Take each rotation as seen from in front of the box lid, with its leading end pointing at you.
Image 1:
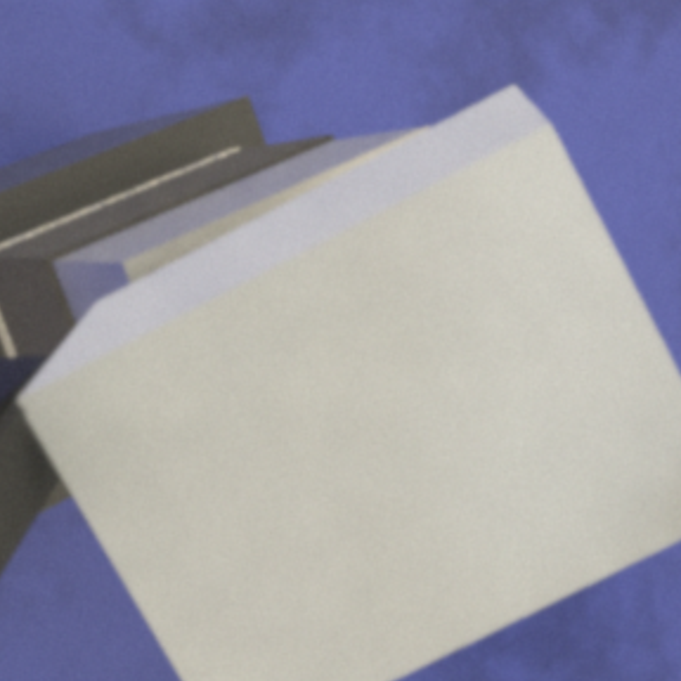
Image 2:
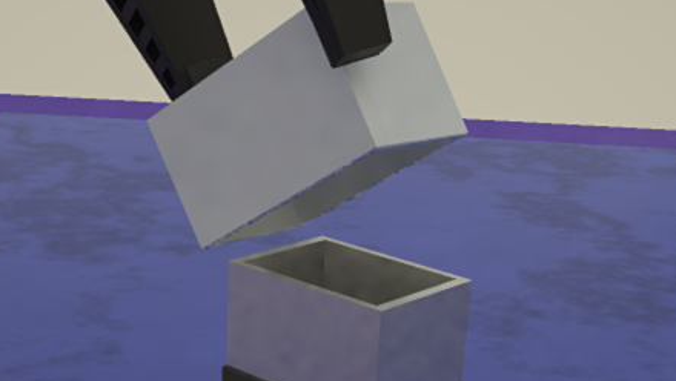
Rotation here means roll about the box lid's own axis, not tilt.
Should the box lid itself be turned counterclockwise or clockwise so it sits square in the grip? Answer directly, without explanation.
counterclockwise
